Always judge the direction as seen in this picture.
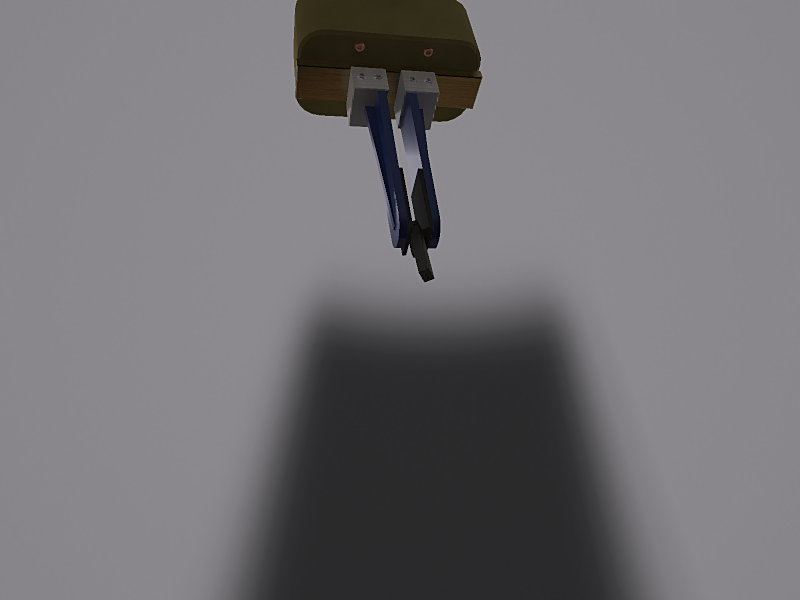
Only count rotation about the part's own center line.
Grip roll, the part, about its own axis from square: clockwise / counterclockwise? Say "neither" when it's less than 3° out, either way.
counterclockwise
